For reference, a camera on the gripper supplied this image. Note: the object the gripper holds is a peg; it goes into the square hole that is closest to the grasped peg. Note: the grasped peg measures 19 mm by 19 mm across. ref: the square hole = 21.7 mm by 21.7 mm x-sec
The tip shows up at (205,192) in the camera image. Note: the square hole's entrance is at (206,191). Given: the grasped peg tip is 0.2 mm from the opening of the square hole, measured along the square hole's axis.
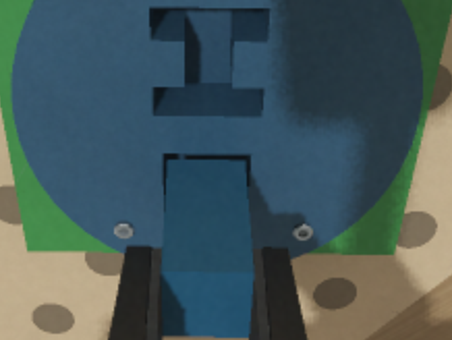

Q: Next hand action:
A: It's lined up and straight, so slide it straight in.

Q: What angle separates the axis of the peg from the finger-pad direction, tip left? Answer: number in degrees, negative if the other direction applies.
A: 0
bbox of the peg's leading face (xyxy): [167, 159, 245, 222]
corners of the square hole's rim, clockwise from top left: (162,153), (251,154), (246,225), (164,224)
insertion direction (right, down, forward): [0.00, -0.67, 0.74]
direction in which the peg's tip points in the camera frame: [0.00, -0.67, 0.74]
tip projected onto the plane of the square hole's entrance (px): (205,191)
